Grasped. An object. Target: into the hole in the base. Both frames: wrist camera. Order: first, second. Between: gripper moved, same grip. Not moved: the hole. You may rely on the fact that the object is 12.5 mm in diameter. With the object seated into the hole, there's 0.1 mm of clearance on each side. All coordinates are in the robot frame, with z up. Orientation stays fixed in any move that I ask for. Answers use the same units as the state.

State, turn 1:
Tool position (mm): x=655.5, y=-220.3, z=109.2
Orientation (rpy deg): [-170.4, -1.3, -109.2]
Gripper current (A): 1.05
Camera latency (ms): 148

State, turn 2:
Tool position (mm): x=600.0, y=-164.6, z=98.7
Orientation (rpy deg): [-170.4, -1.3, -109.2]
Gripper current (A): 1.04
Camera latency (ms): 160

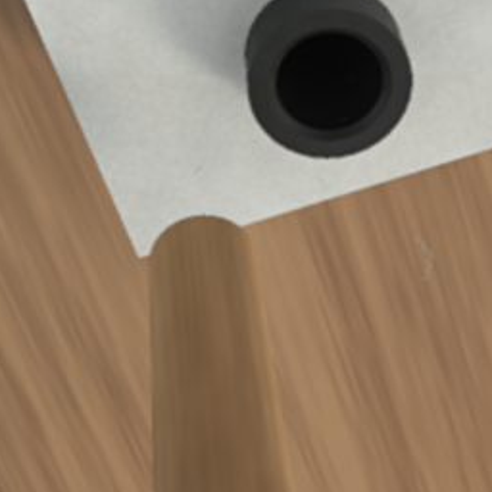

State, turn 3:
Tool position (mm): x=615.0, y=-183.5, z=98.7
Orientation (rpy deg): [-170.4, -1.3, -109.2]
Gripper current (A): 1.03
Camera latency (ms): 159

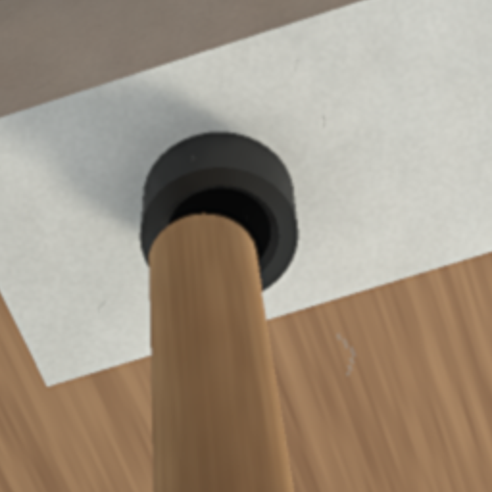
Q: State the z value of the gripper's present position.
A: 98.7 mm

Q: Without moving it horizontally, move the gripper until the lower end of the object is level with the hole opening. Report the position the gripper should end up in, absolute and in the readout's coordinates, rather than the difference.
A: x=615.0, y=-183.5, z=93.0

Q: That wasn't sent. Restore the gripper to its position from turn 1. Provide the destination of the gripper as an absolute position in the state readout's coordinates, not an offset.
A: x=655.5, y=-220.3, z=109.2
